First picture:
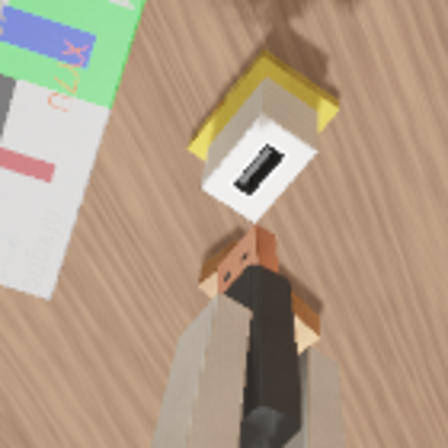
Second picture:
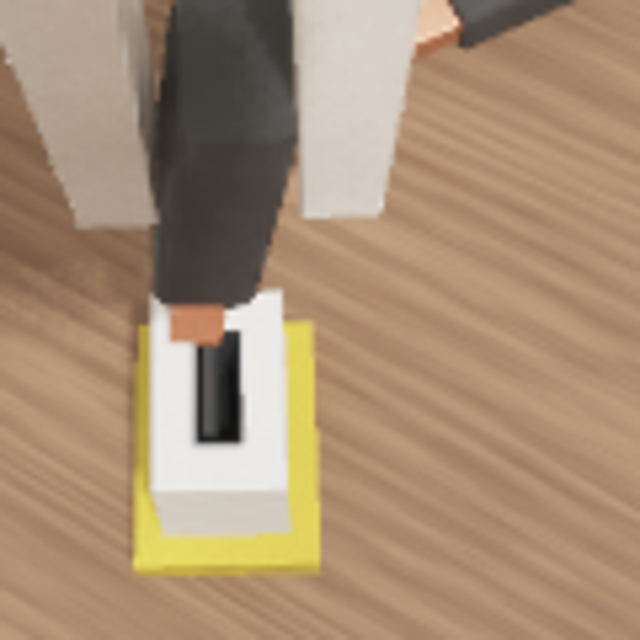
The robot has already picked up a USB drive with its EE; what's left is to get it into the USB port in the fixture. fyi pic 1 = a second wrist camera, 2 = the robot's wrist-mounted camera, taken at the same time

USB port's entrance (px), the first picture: (258, 170)
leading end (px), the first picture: (246, 250)
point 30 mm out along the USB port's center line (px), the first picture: (249, 255)
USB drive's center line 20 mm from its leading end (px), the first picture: (250, 330)
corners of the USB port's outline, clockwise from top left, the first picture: (266, 142), (286, 155), (250, 197), (230, 185)
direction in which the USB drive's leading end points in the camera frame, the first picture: [-0.07, -0.54, 0.84]
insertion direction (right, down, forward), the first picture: [0.03, -0.46, 0.89]
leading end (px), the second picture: (193, 281)
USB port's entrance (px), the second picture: (218, 387)
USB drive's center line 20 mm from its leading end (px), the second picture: (210, 190)
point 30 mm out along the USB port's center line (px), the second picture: (201, 276)
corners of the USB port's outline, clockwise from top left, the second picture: (194, 332), (240, 330), (242, 445), (195, 446)
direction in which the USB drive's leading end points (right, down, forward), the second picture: [-0.08, 0.48, 0.88]
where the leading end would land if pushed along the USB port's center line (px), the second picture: (210, 389)
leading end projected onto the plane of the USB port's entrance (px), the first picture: (254, 169)
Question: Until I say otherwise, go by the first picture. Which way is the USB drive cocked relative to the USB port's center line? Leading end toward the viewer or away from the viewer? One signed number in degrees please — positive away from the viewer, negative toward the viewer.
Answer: -5
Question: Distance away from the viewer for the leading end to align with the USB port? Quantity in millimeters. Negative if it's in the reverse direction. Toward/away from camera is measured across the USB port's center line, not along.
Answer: 0
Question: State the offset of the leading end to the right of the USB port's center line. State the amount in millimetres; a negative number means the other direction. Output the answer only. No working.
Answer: -1
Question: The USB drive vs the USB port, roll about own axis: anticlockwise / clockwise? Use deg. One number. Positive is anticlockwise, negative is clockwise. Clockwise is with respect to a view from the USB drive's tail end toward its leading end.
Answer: 1
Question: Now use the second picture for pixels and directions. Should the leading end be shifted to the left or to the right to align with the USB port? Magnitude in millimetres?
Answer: 1 mm right
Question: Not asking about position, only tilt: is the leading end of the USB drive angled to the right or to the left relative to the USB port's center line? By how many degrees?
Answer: 7° left
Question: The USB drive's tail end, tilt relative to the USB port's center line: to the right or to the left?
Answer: right
